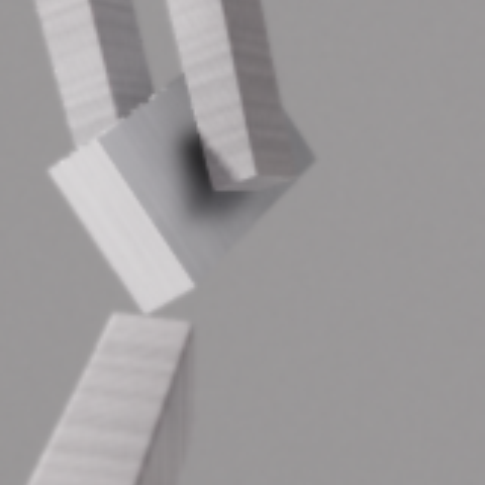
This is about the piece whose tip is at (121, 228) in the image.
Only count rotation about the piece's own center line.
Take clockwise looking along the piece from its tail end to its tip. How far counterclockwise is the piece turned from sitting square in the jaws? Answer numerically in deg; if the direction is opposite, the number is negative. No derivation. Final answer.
-12
